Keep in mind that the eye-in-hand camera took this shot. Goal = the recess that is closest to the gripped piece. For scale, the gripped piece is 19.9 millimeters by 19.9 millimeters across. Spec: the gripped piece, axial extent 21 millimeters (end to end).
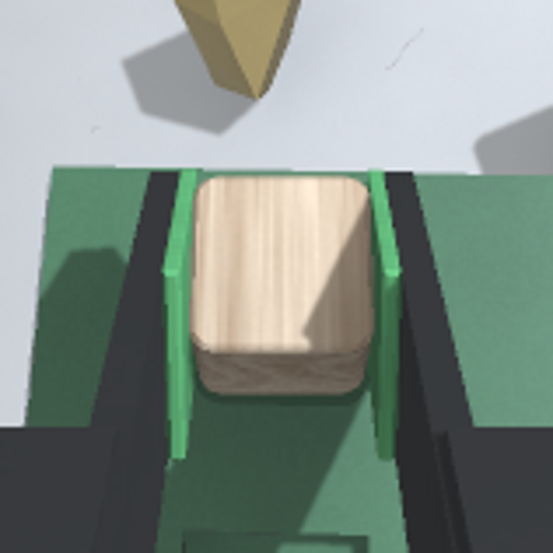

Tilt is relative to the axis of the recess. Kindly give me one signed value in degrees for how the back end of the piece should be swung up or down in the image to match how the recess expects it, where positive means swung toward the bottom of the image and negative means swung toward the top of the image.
+5°
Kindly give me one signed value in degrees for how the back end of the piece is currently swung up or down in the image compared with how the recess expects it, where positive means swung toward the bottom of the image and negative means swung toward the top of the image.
-5°
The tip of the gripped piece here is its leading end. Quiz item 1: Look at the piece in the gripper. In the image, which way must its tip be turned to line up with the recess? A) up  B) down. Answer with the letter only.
A
